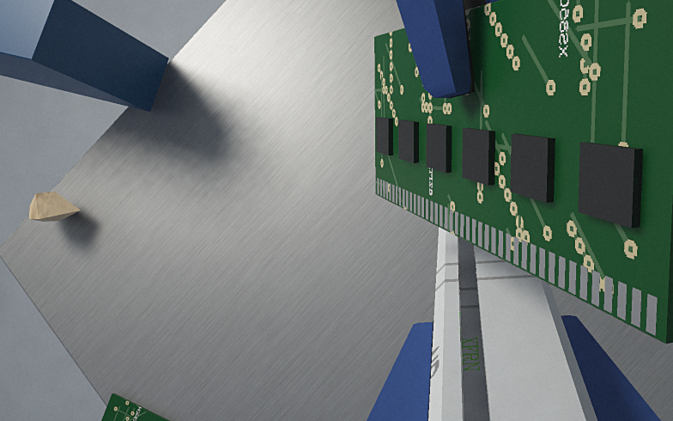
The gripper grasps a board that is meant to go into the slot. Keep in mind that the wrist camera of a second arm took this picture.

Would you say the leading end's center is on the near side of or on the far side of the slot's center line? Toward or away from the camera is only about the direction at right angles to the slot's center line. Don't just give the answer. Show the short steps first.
Leading end at (463, 237), slot at (468, 293)
Gap along the axis ≈ 18.1 mm
Pushed straight in, it lands at (471, 340)
Its miss has a component of 46.5 px to the near side
Scale that way ≈ 2.84 px/mm
Offset = 46.5 / 2.84 = 16.4 mm
Answer: near side
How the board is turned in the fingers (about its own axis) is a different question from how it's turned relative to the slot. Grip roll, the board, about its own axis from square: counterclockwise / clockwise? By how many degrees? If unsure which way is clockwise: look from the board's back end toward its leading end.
clockwise, 24 degrees
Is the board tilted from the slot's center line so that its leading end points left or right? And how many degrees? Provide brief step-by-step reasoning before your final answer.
Leading end at (463, 237)
30 mm back along its center line: (465, 43)
If it were straight, that would be at (449, 44)
The difference has a component of 16.0 px right
At about 6.77 px/mm, that's 16.0 / 6.77 = 2.4 mm
Its back end leans asin(2.4 / 30) = 5° that way, so its leading end points left
Answer: left, 5 degrees
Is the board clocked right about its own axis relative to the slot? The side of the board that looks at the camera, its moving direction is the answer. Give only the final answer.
yes
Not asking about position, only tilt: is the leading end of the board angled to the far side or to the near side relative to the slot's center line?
near side
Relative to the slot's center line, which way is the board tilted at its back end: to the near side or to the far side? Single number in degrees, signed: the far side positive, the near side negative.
8
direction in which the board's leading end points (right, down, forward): [0.00, 0.99, 0.11]
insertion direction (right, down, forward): [0.09, 0.97, 0.24]
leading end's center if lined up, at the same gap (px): (462, 203)
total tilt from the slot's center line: 9 degrees
